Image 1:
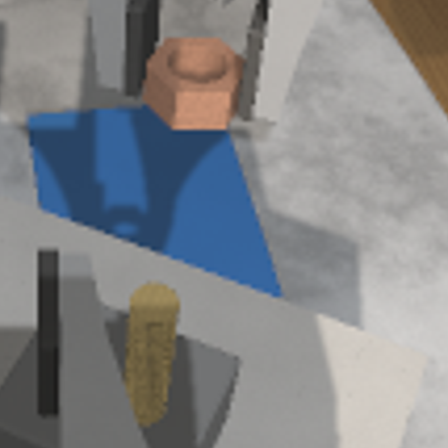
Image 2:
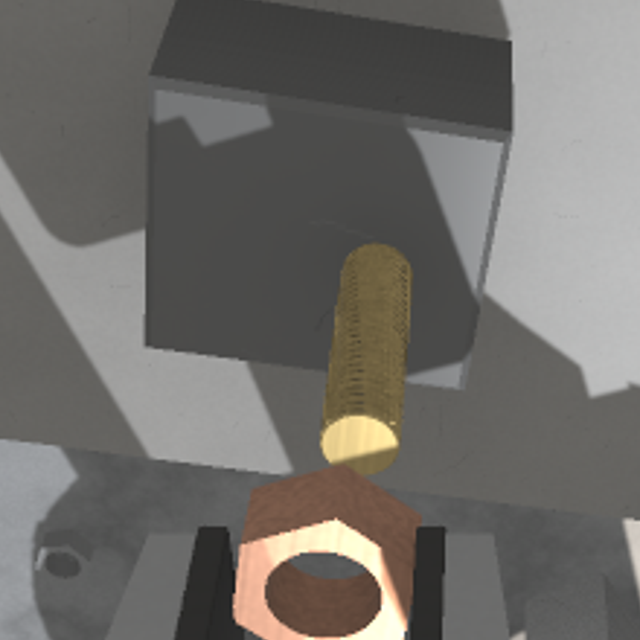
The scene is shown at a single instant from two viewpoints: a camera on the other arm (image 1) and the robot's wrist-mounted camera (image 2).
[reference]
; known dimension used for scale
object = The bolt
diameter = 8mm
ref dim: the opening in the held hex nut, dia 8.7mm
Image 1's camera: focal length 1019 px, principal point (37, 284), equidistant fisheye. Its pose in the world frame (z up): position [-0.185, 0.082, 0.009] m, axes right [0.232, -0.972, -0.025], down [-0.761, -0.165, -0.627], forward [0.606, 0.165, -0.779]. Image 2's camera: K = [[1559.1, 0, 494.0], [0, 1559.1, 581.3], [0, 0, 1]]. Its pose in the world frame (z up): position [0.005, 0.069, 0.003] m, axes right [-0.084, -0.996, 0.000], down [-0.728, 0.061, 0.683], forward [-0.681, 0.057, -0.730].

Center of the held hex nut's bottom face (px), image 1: (194, 101)
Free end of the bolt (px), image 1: (155, 301)
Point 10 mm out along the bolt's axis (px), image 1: (159, 259)
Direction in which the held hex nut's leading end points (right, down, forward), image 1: [0.02, 0.65, 0.76]
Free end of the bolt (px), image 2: (359, 446)
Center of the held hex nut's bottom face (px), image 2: (331, 536)
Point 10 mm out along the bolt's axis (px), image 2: (352, 513)
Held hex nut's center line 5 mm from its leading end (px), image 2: (325, 579)
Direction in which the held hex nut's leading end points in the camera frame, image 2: [0.00, -0.66, 0.75]
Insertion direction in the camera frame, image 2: [0.00, -0.68, 0.73]
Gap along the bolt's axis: 29 mm
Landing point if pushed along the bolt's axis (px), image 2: (356, 322)
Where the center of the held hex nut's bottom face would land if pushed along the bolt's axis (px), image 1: (178, 236)
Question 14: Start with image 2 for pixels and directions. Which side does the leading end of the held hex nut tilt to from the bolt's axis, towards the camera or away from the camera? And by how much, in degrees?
Away, 1.6°
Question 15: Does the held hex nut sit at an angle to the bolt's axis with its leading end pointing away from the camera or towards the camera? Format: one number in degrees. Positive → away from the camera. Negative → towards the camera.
1.6
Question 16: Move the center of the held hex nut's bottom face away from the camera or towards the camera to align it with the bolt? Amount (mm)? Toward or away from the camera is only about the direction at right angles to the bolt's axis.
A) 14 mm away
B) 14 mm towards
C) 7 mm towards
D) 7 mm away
A
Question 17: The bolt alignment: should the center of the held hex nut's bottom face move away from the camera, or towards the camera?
Away
